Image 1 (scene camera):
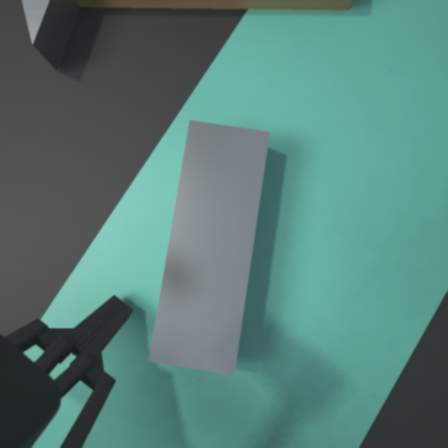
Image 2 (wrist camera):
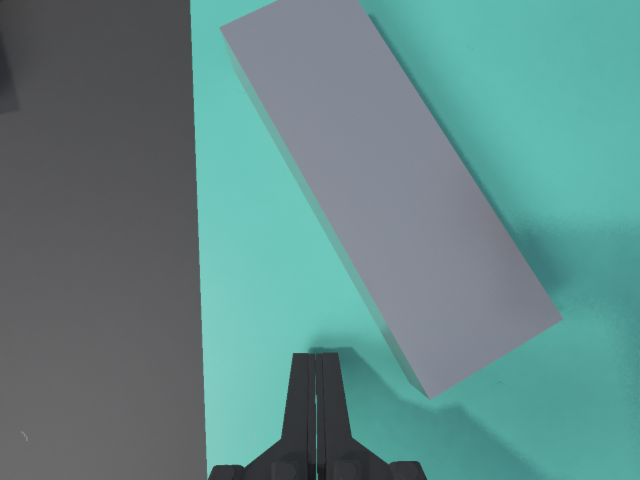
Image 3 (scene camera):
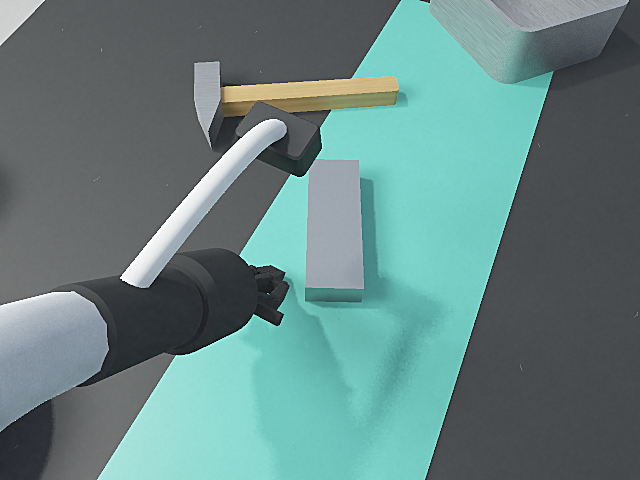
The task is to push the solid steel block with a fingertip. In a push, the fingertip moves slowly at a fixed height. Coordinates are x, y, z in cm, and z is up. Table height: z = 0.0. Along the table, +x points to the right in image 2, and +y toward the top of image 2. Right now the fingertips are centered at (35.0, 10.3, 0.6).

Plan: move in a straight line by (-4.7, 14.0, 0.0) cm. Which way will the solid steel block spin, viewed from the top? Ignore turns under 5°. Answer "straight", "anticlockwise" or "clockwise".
straight
